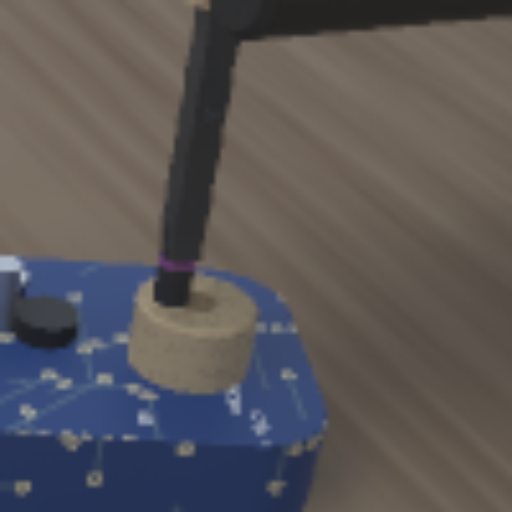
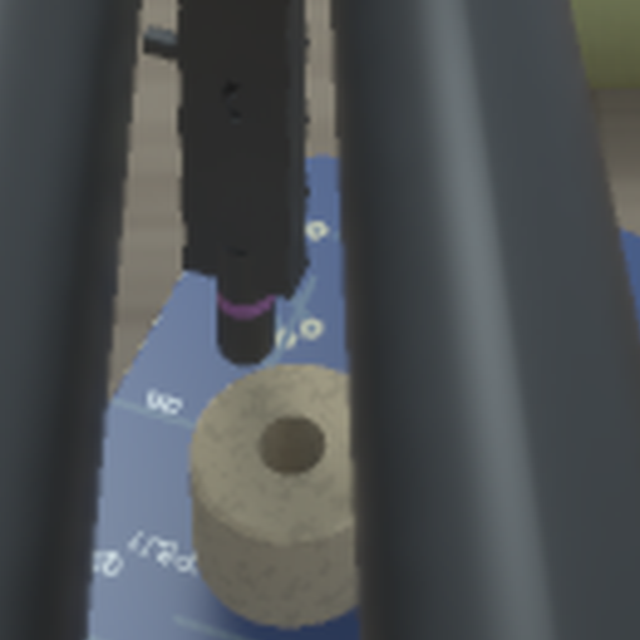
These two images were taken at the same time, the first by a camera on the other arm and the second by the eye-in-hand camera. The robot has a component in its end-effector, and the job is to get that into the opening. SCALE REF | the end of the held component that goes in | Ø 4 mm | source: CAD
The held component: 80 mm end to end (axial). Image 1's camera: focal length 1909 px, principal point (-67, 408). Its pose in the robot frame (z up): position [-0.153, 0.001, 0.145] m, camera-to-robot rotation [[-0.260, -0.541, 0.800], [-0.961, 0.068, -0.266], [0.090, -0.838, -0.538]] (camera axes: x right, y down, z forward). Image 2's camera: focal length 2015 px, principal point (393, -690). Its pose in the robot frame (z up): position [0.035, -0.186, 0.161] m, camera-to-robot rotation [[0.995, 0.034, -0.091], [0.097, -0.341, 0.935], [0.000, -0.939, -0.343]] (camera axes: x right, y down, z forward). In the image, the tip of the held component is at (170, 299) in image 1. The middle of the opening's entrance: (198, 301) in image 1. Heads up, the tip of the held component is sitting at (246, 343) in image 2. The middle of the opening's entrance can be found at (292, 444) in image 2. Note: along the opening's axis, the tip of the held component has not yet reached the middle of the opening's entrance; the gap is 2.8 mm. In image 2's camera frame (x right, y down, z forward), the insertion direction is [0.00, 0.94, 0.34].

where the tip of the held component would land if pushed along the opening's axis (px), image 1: (166, 321)

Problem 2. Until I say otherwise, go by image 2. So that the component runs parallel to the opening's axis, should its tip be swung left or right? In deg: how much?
right, 1 degree
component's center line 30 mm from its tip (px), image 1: (214, 40)
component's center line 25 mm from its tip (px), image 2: (242, 52)

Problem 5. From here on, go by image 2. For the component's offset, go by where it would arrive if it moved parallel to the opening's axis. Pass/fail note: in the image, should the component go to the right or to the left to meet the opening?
To the right

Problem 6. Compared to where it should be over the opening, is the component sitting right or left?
left

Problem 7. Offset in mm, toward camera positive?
-6.0 mm

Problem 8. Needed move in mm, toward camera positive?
6.0 mm
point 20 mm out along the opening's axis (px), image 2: (286, 212)
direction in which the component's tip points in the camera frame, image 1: [-0.08, 0.85, 0.53]
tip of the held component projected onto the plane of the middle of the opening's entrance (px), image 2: (247, 374)
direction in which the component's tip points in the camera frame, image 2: [-0.01, 0.94, 0.34]
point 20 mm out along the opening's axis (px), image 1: (228, 139)

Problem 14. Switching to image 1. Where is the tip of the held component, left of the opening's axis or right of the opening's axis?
left

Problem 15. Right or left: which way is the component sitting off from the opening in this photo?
left
